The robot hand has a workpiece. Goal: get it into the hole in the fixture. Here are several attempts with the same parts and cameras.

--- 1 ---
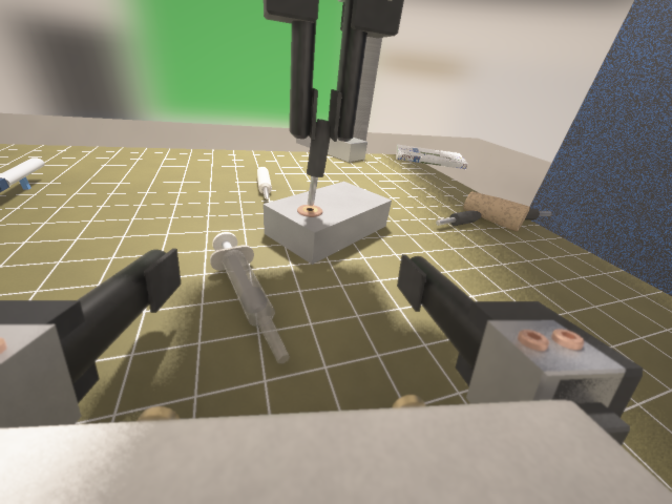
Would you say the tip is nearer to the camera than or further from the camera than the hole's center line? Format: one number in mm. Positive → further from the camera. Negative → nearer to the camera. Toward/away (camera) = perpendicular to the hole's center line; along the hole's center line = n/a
0.0
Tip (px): (310, 205)
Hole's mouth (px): (310, 209)
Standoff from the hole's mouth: 2.7 mm

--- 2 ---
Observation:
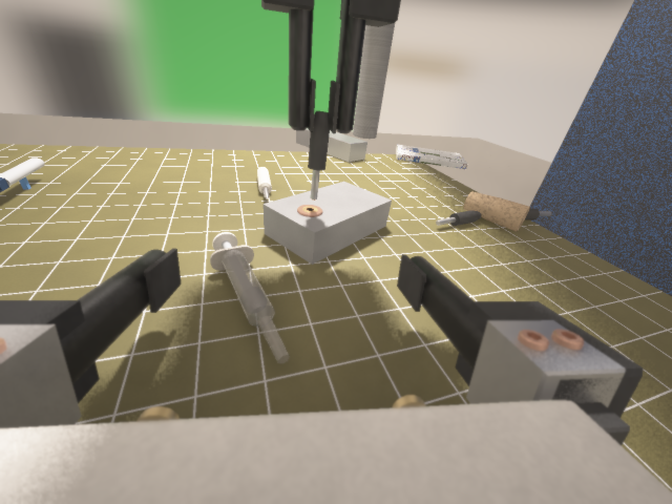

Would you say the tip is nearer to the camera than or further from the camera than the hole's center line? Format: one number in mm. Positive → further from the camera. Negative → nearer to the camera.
0.6
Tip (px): (313, 199)
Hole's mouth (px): (310, 209)
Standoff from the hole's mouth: 6.2 mm

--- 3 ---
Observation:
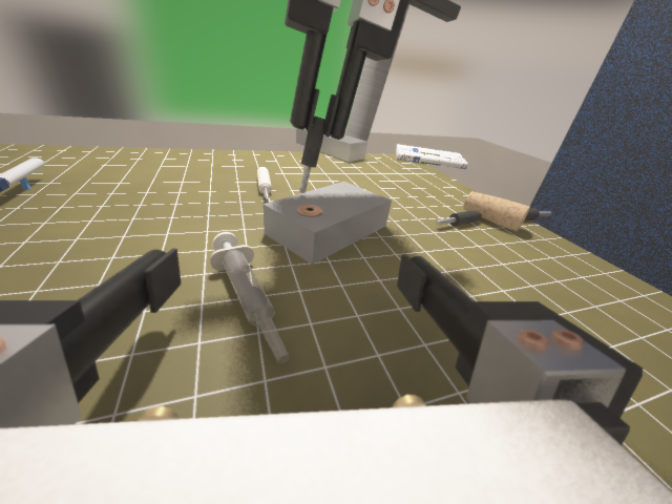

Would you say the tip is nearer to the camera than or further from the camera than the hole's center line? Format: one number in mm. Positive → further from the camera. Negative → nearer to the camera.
23.2
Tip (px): (302, 192)
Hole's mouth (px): (310, 209)
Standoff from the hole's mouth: 0.9 mm

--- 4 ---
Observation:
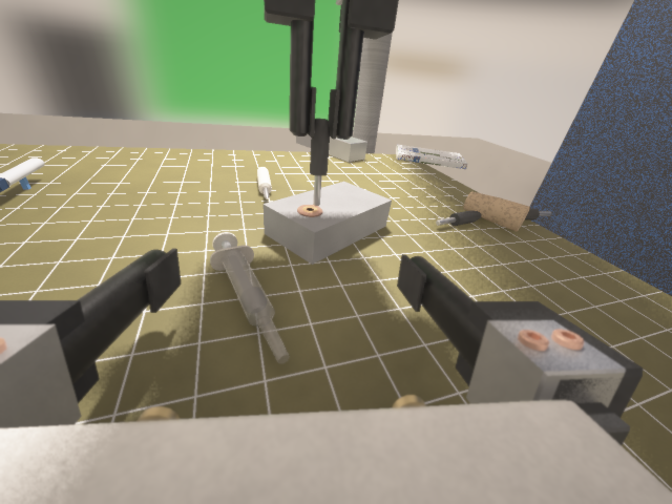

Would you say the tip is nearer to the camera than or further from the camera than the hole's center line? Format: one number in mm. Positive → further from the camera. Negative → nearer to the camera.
-0.3
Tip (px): (316, 205)
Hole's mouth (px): (310, 209)
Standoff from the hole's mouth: 2.9 mm
